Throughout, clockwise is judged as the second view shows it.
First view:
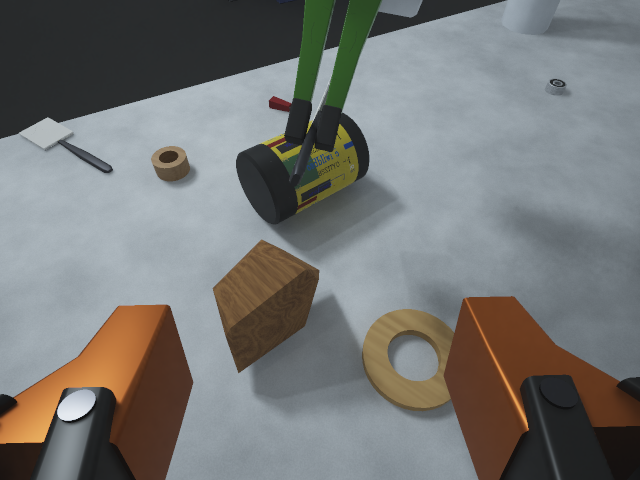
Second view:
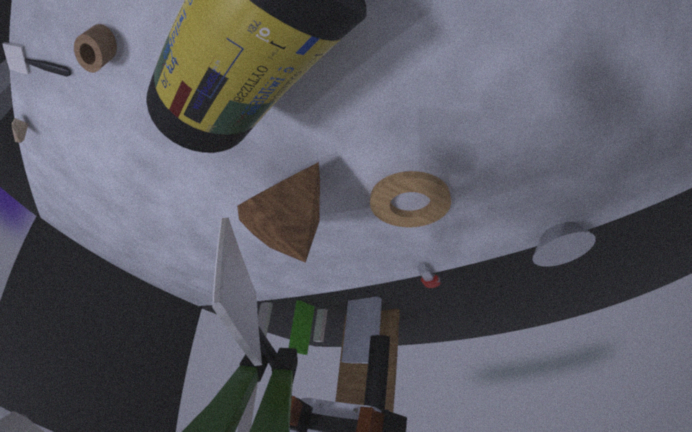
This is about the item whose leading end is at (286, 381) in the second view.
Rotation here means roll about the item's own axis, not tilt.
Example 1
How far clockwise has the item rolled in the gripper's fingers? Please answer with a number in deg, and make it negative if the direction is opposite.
-13
